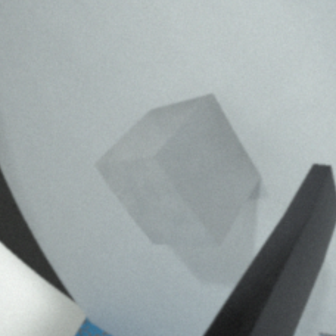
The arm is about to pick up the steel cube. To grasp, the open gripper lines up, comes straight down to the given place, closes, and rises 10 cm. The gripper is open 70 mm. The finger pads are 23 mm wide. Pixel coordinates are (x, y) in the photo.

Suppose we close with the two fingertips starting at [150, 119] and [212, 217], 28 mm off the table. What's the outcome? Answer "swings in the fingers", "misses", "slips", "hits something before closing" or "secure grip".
secure grip
